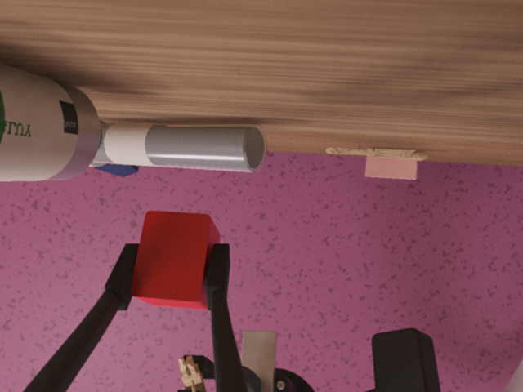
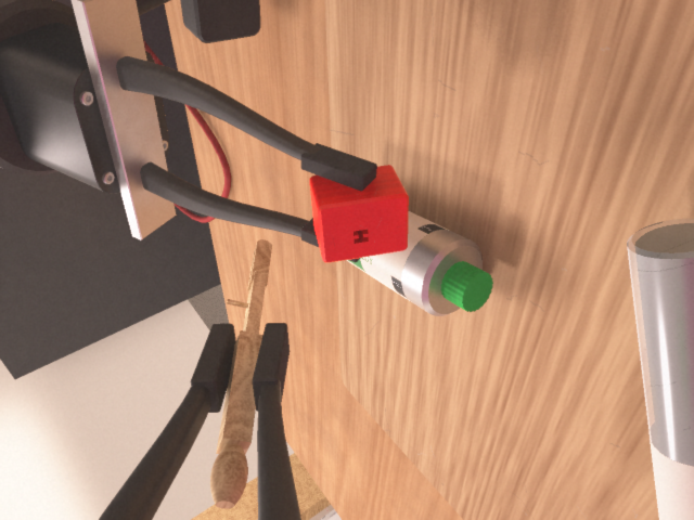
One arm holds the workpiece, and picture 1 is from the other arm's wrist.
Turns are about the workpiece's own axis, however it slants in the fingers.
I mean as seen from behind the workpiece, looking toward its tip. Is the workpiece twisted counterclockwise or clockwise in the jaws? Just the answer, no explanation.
clockwise

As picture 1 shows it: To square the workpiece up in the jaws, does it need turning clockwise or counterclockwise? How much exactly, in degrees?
clockwise, 21 degrees

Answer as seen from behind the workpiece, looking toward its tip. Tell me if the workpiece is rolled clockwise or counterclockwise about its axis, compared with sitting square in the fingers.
clockwise

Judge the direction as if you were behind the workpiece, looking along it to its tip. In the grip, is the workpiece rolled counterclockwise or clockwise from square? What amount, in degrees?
clockwise, 21 degrees
